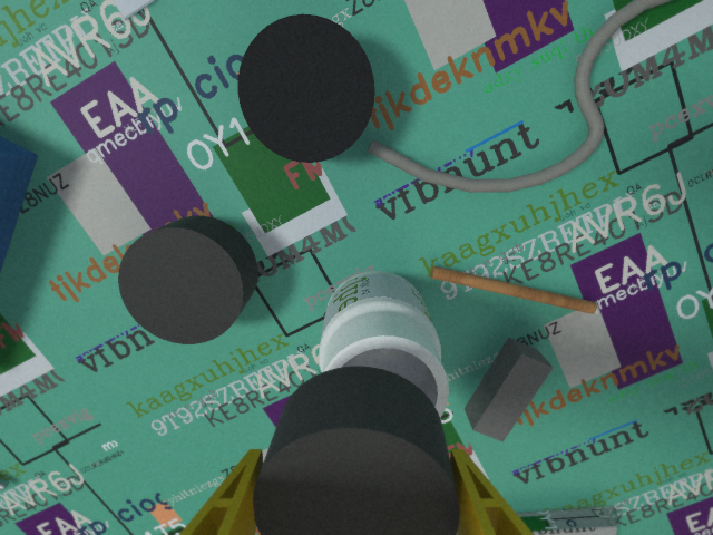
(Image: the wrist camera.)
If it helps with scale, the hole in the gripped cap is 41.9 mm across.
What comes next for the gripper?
Swing the gripped cap's back end 3 deg right, pivoting on its leading end. Move the gripped cap 0.008 m right and 0.003 m to the near side. Then push it straight on.

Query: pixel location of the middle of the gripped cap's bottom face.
(360, 438)

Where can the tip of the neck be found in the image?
(384, 395)

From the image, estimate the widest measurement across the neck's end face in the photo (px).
125

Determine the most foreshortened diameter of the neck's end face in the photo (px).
107

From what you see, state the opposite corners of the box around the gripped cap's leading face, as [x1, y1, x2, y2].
[278, 365, 443, 502]

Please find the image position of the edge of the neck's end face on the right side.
(446, 392)

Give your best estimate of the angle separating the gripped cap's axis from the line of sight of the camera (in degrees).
40

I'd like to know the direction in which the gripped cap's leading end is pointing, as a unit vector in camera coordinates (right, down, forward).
[0.06, -0.30, 0.95]

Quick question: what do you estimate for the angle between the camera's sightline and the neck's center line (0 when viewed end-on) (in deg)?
35

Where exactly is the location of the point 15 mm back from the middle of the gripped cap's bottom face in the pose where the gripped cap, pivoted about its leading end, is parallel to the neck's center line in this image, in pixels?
(360, 481)

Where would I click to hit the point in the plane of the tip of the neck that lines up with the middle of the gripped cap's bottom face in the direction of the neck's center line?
(359, 404)
